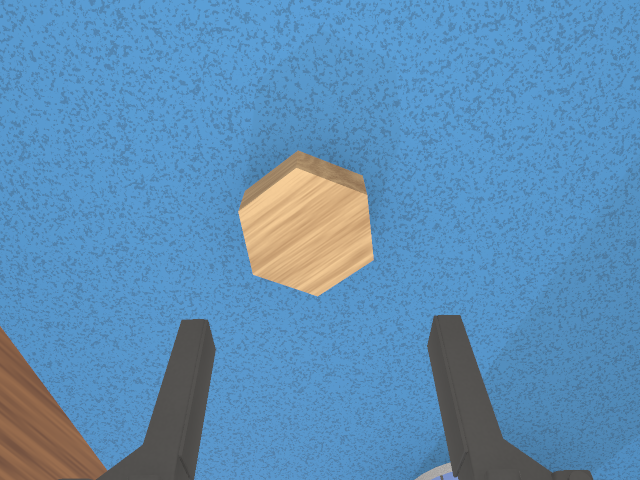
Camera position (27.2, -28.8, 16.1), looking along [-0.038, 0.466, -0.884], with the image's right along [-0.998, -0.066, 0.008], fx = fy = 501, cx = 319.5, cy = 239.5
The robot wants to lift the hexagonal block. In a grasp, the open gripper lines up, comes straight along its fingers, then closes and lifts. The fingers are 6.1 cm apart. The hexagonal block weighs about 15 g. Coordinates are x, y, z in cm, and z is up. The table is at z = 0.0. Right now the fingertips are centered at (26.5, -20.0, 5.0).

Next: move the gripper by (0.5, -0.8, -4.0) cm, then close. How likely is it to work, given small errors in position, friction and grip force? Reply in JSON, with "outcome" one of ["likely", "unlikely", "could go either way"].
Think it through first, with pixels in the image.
Open fingertips: (218, 242) and (396, 239)
Their height above the table: 1.0 cm
Way in: clear.
The fingers overlap it by 0.9 cm from their tips.
Width at the pads: 4.1 cm
Once gripped, the pads press on it head-on.
Weight: about 15 g
Center of mass: (308, 224)
The pads can hold that.
Answer: {"outcome": "likely"}

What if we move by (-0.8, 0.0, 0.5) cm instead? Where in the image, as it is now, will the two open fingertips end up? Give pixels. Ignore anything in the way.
(237, 348) and (462, 345)

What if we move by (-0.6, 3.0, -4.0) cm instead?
(250, 330) and (411, 327)

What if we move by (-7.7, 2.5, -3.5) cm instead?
(441, 338) and (606, 335)

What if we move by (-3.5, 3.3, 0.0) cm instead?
(327, 424) and (522, 420)

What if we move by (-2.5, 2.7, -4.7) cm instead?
(300, 316) and (456, 313)

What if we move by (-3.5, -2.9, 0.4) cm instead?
(345, 260) and (590, 256)

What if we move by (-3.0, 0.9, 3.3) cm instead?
(318, 459) and (580, 455)

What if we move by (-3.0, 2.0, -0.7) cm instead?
(316, 375) and (511, 372)
